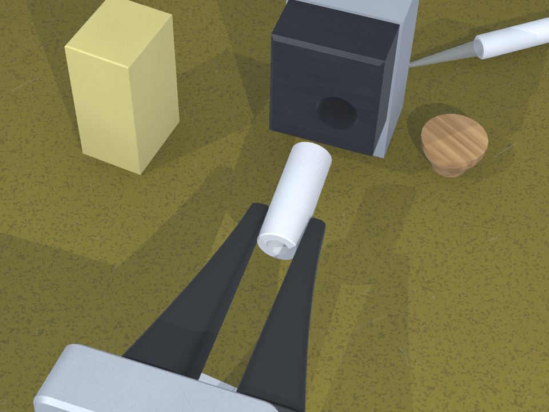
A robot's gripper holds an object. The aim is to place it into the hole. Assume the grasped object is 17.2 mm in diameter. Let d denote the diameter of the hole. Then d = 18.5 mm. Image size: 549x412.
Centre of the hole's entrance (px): [336, 113]
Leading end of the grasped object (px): [311, 155]
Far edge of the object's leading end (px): [306, 167]
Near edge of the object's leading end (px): [316, 144]
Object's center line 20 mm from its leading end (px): [297, 193]
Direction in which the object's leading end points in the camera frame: [0.30, -0.78, 0.54]
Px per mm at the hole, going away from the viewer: 1.6
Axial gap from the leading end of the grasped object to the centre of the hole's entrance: 25 mm
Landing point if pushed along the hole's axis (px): [329, 114]
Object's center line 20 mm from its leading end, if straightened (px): [296, 190]
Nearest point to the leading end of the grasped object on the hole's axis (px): [319, 155]
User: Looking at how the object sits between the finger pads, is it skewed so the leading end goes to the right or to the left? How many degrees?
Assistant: 1.1° left
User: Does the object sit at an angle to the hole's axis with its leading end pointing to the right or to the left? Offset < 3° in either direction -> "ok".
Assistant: ok
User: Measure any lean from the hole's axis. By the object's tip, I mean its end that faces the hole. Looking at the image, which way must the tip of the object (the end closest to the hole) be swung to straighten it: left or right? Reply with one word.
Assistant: right
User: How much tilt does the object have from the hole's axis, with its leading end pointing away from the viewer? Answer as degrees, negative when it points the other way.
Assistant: -4.7
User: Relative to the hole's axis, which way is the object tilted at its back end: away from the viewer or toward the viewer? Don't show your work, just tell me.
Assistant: Away
